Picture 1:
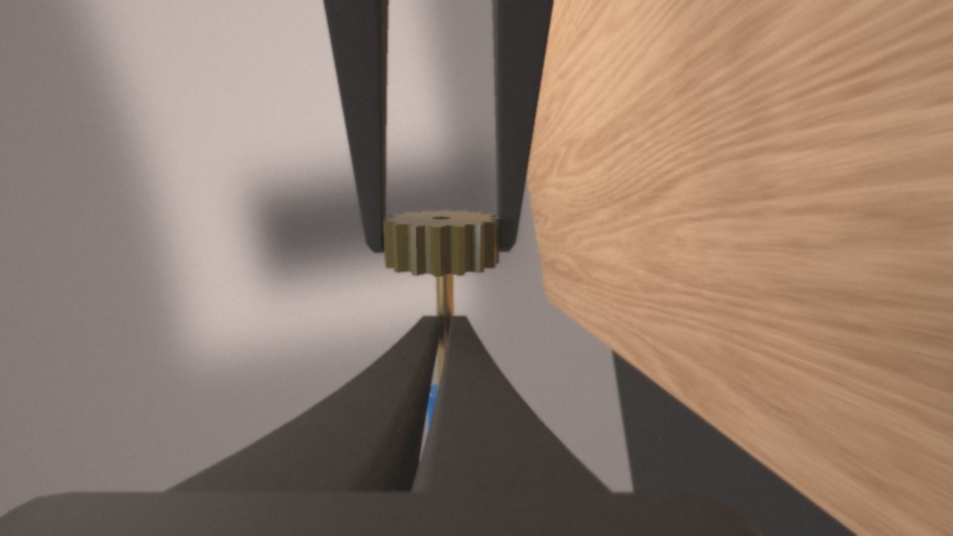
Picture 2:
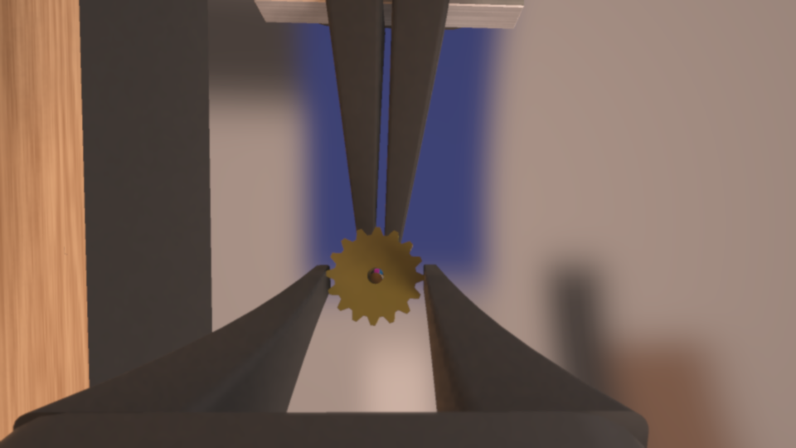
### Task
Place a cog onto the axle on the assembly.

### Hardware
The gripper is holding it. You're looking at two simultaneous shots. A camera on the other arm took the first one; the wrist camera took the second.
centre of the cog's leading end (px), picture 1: (441, 262)
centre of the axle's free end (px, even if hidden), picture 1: (444, 262)
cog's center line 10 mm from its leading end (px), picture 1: (441, 230)
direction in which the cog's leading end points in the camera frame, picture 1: [0.00, 0.97, 0.23]
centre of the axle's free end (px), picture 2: (375, 279)
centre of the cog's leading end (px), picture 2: (377, 276)
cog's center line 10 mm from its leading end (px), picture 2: (375, 275)
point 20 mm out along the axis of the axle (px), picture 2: (372, 279)
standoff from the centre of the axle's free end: 0.2 mm
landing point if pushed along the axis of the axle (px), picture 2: (377, 276)
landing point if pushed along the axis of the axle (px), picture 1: (441, 263)

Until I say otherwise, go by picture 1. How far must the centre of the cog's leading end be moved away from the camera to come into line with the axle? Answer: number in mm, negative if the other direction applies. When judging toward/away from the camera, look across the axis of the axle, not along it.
1.3

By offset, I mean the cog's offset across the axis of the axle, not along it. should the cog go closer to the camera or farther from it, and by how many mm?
farther from the camera, 1.3 mm

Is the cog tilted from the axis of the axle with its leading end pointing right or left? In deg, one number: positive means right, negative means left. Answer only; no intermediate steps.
0

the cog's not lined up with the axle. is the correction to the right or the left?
to the right

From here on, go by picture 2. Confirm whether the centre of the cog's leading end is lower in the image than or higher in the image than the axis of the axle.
higher

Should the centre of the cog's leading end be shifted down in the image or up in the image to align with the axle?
down
